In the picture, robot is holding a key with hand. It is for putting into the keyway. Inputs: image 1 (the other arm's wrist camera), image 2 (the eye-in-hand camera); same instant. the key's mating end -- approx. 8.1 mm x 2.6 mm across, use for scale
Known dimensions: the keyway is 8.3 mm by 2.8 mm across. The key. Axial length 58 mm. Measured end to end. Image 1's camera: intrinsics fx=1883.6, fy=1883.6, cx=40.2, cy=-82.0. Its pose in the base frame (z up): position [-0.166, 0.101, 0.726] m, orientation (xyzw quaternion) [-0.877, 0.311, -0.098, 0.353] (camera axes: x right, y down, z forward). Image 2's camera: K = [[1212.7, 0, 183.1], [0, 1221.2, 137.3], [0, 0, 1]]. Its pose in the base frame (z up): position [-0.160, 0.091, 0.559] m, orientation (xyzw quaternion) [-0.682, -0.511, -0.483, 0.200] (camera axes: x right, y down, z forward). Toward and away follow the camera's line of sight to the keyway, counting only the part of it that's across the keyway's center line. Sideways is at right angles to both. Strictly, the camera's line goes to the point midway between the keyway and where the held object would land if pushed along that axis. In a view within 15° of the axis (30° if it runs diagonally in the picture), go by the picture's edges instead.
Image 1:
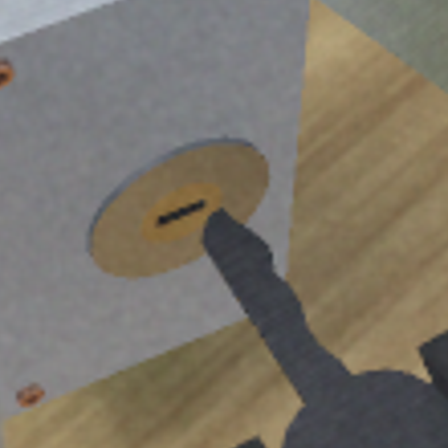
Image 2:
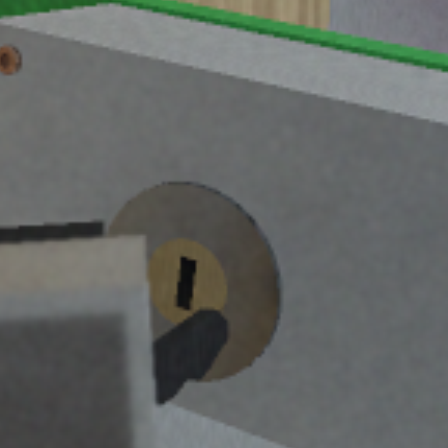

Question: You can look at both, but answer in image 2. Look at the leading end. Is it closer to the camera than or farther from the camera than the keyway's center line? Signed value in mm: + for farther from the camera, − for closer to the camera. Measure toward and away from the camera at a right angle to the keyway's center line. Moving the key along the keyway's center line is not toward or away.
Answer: -7.5
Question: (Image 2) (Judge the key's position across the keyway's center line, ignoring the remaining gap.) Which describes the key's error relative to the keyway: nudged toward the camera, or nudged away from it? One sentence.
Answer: It's nudged toward the camera.
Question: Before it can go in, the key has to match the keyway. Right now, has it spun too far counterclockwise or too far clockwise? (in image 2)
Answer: counterclockwise
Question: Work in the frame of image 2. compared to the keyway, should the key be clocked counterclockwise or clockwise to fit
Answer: clockwise
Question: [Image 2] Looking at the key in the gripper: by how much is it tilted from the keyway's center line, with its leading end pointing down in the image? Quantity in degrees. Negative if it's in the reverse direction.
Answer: -2.1
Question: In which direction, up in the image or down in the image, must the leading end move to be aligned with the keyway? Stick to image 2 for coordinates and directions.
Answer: Up
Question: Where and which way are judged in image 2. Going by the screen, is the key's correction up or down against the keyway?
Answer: The correction is up on the screen.
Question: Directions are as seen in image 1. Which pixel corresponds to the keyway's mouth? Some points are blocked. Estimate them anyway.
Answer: (181, 212)
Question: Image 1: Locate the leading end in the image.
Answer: (216, 215)
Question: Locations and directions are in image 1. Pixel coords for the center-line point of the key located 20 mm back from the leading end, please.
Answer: (284, 319)
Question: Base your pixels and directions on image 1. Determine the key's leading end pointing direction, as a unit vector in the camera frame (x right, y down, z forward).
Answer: [-0.42, -0.63, 0.65]
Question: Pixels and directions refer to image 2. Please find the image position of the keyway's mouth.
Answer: (186, 283)
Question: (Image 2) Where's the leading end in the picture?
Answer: (220, 329)
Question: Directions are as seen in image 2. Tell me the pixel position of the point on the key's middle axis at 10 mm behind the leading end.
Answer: (188, 353)
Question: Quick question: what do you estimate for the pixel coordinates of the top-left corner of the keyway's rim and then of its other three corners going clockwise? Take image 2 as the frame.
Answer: (181, 255), (197, 260), (190, 311), (175, 306)
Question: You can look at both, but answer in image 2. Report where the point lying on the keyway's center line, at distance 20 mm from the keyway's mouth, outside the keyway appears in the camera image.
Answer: (115, 322)
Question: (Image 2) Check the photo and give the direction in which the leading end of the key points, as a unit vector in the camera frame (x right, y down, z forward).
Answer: [0.47, -0.19, 0.86]
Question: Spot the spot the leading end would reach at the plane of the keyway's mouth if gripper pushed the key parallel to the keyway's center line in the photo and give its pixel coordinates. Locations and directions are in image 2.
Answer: (250, 310)
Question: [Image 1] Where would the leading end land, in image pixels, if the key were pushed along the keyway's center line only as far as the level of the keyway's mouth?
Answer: (187, 168)
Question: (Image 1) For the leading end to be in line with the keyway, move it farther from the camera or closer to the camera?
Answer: Farther
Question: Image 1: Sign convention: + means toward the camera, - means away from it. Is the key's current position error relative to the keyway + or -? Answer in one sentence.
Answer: The error is +.
